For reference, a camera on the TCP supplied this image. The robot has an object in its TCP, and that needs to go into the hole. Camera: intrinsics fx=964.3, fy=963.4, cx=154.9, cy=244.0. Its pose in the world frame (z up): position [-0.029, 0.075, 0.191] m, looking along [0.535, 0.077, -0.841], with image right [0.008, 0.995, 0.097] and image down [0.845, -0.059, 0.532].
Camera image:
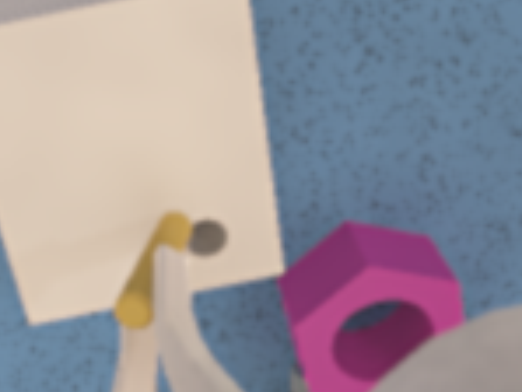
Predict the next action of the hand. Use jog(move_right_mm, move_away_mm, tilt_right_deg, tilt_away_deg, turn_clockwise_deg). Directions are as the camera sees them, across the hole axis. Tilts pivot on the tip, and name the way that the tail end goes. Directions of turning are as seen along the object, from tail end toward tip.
jog(5.1, 5.2, 14, 14, 0)
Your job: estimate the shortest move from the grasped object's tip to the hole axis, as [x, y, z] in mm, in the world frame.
[4.0, 6.2, 0.0]
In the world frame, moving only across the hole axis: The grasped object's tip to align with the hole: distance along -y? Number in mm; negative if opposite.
-6
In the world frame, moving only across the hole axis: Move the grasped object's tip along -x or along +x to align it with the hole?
+x
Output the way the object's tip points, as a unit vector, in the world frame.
[0.18, 0.28, -0.94]
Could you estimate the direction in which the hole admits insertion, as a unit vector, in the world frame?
[0.00, 0.00, -1.00]
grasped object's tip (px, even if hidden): (175, 225)
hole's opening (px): (206, 238)
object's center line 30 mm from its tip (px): (145, 287)
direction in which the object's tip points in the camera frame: [0.19, -0.37, 0.91]
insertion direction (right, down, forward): [-0.10, -0.53, 0.84]
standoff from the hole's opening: 1 mm
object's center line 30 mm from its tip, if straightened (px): (196, 316)
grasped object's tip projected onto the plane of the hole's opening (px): (175, 223)
